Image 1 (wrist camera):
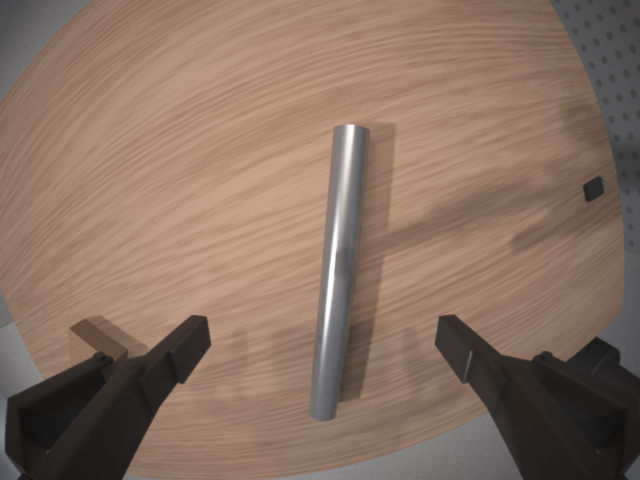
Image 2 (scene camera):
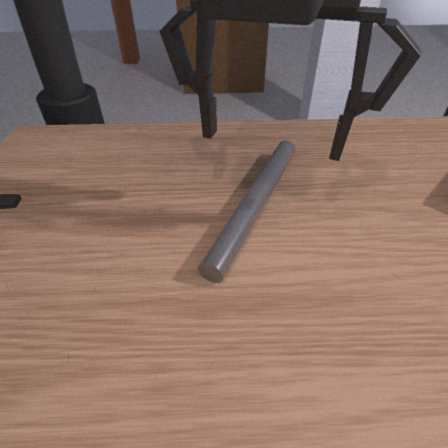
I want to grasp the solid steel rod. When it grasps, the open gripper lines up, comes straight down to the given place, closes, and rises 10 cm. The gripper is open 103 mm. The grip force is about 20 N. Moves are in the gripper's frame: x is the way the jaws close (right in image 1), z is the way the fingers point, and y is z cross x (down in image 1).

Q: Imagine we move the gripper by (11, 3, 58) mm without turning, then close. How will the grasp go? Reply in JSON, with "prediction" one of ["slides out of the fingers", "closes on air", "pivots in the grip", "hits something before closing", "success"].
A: {"prediction": "slides out of the fingers"}

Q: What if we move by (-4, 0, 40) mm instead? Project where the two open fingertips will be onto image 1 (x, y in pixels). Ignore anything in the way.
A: (228, 300) and (404, 300)

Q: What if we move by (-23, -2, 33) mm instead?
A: (194, 299) and (374, 302)
